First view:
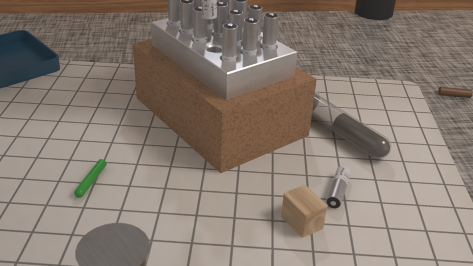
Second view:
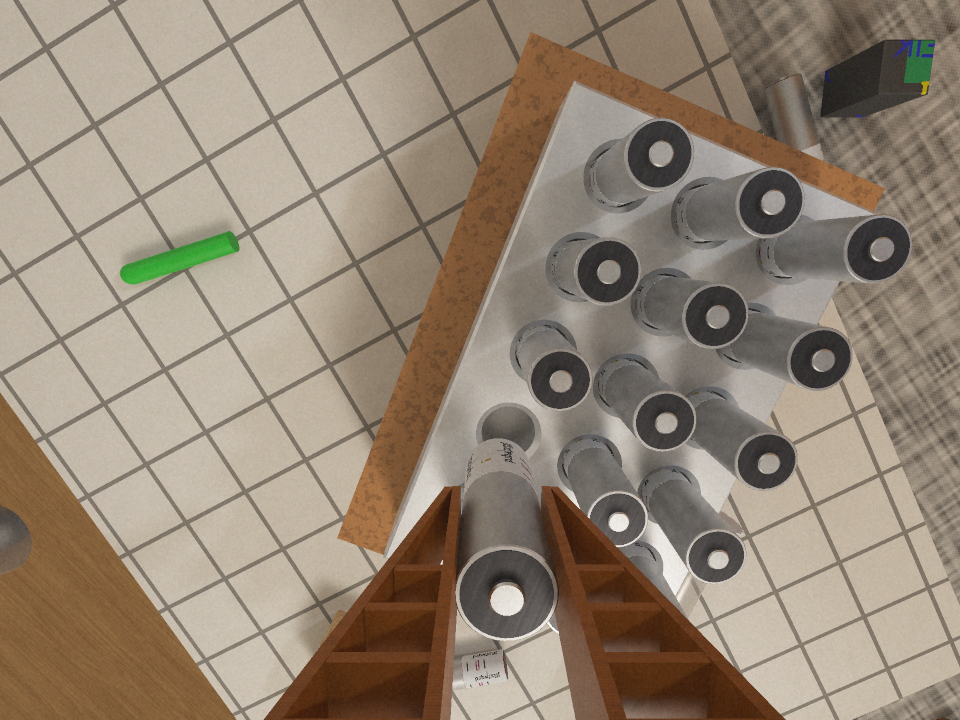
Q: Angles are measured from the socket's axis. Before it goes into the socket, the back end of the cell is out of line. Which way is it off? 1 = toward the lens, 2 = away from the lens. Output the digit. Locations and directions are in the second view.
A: 1

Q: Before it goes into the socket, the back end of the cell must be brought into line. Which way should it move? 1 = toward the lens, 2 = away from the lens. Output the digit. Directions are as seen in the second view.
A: 2

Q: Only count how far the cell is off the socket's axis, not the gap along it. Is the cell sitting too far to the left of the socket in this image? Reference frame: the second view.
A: Yes

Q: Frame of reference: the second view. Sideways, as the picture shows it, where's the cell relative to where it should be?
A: Too far left

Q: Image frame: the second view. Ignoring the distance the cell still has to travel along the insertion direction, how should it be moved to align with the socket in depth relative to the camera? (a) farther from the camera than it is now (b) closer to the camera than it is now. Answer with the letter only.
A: a
